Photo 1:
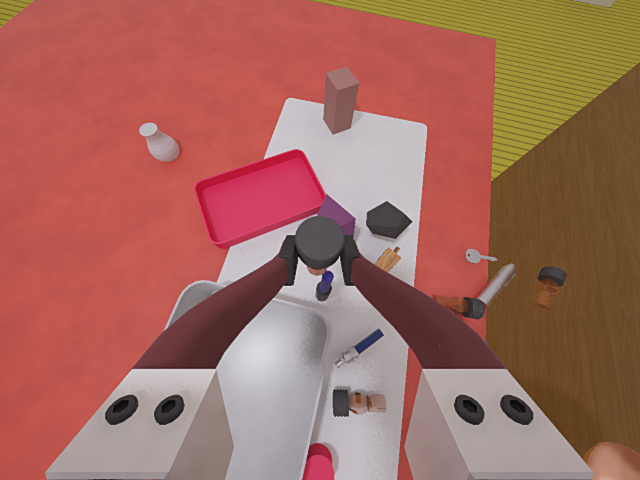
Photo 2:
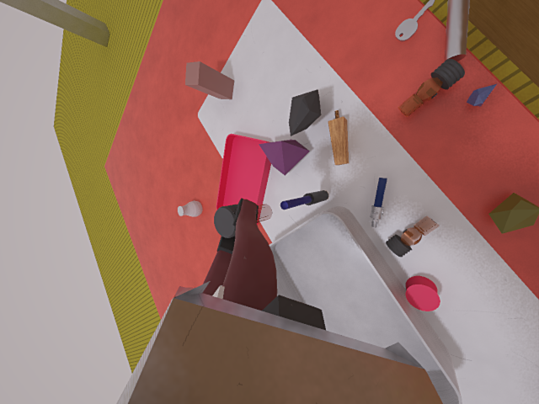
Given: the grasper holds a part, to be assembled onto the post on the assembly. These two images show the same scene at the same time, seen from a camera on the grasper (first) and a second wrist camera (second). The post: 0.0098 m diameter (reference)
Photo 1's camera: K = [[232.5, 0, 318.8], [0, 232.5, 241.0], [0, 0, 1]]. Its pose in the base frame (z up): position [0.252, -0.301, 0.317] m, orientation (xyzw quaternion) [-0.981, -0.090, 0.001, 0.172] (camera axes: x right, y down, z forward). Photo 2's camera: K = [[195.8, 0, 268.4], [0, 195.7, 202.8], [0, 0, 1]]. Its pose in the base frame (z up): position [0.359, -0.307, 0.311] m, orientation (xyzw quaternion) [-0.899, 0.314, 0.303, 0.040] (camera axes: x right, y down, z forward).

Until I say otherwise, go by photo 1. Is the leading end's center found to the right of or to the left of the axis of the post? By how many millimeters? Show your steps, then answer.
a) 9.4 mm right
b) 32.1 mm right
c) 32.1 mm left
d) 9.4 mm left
Leading end at [317, 264], post at [327, 276]
Gap along the axis ≈ 21.2 mm
Pushed straight on, it lands at [316, 271]
Its miss has a component of 11.5 px to the left
Scale that way ≈ 1.22 px/mm
Offset = 11.5 / 1.22 = 9.4 mm
Answer: d
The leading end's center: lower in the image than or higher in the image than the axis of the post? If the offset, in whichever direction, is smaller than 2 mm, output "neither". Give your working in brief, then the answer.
Leading end at [317, 264], post at [327, 276]
Gap along the axis ≈ 21.2 mm
Pushed straight on, it lands at [316, 271]
Its miss has a component of 5.1 px toward the top of the picture
Scale that way ≈ 1.2 px/mm
Offset = 5.1 / 1.2 = 4.2 mm
Answer: Higher
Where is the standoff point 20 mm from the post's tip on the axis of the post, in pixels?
[329, 270]
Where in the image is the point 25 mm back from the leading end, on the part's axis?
[318, 255]
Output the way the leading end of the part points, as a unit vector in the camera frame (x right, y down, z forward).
[-0.04, 0.34, 0.94]
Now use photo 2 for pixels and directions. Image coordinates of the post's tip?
[284, 205]
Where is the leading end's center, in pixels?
[265, 211]
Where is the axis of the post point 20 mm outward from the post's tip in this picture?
[273, 207]
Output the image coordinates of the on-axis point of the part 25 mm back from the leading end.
[250, 215]
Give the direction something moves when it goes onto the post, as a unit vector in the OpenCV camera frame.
[0.57, -0.12, 0.81]
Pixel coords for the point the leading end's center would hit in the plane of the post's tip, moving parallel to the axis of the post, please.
[276, 208]
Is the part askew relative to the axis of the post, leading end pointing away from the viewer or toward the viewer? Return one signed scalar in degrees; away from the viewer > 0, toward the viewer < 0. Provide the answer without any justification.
0
